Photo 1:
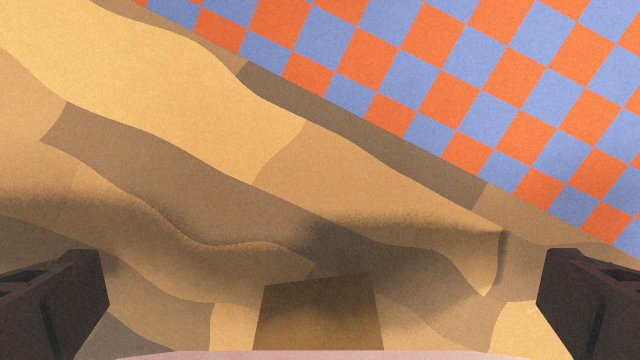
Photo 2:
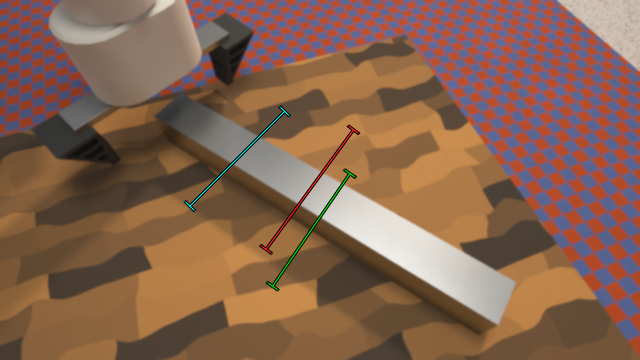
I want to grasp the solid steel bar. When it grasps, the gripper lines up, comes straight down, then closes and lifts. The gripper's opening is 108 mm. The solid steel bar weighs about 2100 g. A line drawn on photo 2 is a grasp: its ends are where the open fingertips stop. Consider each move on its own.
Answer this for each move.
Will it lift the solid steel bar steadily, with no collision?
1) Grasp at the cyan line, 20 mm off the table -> No
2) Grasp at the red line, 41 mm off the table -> No
